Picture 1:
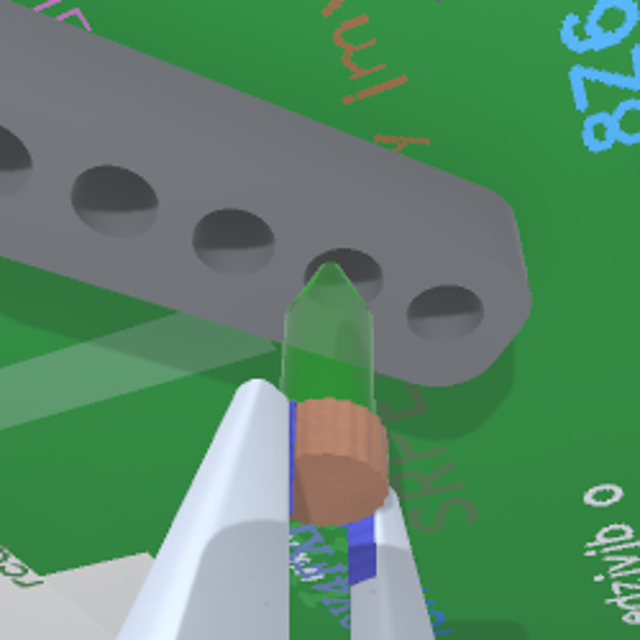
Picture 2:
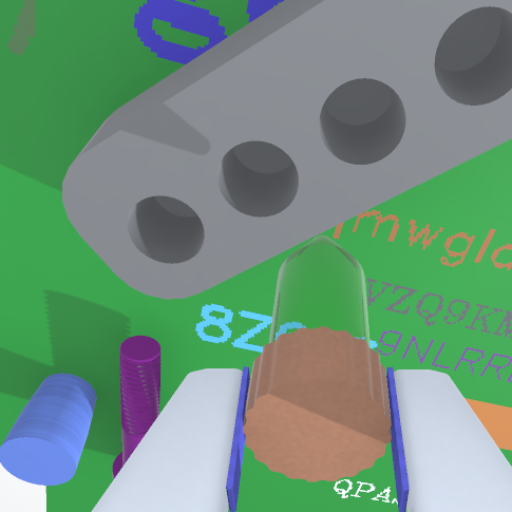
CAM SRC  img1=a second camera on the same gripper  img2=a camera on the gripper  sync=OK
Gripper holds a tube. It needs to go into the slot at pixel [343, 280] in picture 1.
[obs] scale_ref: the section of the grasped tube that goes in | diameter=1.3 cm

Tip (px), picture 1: (330,269)
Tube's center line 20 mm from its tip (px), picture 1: (327,364)
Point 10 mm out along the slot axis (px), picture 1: (343,319)
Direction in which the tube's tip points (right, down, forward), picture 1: [0.01, -0.78, 0.62]
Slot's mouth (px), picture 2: (258,180)
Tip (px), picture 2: (322,244)
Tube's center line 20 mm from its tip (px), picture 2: (320,315)
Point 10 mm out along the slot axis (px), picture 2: (253,207)
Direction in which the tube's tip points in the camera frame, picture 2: [0.02, -0.62, 0.79]
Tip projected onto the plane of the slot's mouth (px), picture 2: (322,210)
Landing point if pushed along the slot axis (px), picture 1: (330,222)
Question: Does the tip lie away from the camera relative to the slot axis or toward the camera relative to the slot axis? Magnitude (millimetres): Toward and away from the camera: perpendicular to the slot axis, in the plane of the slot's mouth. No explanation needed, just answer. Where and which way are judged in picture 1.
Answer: 12.3 mm toward
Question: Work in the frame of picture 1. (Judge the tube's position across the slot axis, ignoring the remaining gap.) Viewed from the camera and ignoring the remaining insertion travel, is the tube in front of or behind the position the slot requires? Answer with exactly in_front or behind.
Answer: in_front
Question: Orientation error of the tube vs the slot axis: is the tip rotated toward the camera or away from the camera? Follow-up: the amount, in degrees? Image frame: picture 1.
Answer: 1 deg toward
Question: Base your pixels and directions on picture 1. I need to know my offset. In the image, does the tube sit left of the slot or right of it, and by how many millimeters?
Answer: Left of it, 2.2 mm
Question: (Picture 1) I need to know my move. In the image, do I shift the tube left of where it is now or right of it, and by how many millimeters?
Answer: Right of it, 2.2 mm
